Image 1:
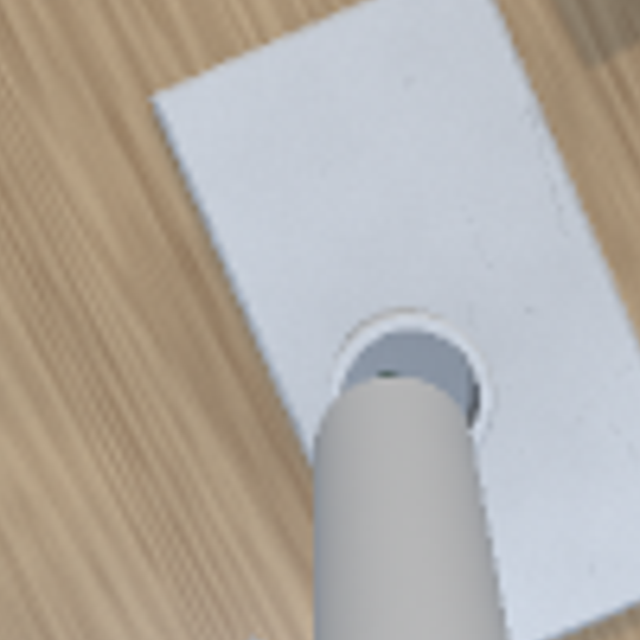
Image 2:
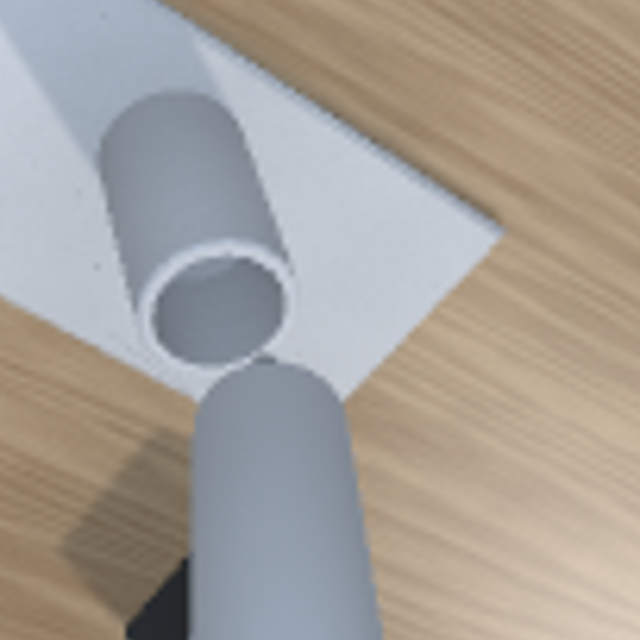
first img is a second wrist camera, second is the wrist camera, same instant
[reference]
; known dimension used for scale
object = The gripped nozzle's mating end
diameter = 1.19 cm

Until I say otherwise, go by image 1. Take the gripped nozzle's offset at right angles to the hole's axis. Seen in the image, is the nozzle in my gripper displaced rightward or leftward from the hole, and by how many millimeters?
Leftward, 2.6 mm

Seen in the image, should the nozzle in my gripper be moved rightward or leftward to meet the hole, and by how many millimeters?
Rightward, 2.6 mm

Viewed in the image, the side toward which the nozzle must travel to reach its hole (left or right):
Right

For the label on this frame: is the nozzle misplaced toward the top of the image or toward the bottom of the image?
Top

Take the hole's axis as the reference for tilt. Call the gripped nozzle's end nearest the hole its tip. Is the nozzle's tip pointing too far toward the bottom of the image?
No

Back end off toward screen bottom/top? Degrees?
Toward screen bottom, 18°
